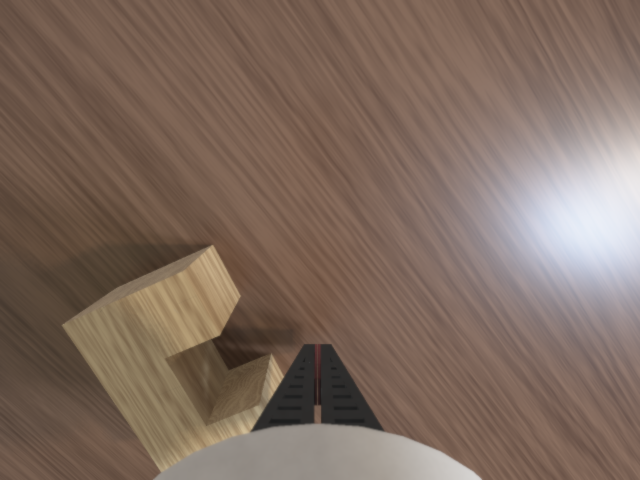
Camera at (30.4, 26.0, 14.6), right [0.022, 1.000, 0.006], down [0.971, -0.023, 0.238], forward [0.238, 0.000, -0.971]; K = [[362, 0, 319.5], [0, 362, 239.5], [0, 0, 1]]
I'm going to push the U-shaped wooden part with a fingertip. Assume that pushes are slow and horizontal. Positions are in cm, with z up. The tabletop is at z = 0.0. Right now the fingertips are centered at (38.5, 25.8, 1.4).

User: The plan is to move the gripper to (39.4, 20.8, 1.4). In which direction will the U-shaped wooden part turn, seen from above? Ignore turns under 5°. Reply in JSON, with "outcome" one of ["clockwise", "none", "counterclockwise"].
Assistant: {"outcome": "clockwise"}

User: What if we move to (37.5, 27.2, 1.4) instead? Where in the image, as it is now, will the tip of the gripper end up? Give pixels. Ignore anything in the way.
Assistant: (350, 333)

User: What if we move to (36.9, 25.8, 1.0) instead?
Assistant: (316, 315)
